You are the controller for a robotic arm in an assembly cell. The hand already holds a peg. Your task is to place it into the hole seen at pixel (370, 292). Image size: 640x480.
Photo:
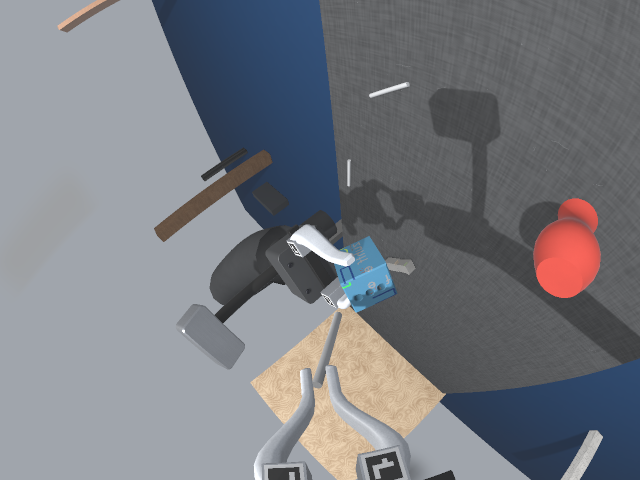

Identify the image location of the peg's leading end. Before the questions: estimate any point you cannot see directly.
(338, 314)

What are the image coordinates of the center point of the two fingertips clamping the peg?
(318, 370)

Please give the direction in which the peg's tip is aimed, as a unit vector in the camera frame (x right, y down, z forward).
[0.23, -0.36, 0.90]

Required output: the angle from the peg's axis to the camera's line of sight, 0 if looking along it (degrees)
39°

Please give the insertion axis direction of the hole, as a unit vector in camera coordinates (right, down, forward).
[-0.11, -0.44, 0.89]

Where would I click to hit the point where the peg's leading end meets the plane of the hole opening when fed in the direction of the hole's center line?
(335, 304)

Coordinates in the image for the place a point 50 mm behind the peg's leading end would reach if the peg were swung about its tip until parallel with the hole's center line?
(352, 373)

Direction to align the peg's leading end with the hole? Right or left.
right

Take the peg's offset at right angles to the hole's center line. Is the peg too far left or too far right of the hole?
left

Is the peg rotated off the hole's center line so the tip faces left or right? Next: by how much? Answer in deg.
right, 17°

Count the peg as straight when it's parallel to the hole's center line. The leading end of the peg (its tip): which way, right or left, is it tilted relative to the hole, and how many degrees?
Right, 17°

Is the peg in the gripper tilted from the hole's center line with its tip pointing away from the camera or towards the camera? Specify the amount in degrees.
away, 11°

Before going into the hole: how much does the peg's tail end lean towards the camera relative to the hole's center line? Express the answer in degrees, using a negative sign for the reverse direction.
11

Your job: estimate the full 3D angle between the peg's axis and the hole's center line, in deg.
20°
